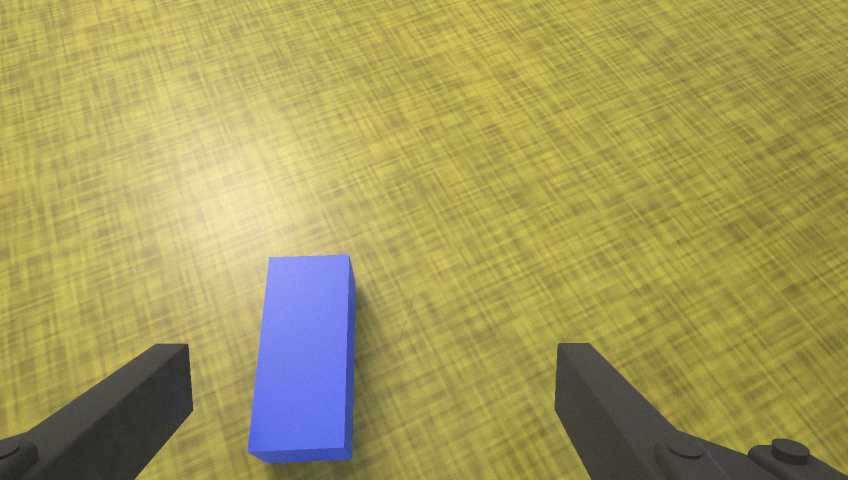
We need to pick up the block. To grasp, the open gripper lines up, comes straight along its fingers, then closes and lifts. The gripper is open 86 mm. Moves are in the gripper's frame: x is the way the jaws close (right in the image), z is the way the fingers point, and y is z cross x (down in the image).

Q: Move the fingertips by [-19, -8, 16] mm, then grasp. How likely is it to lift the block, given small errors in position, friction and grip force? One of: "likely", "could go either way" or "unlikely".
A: unlikely

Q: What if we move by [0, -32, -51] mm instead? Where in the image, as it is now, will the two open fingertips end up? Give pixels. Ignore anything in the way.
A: [8, 313] and [666, 313]

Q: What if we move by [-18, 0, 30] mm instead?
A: [171, 333] and [469, 333]
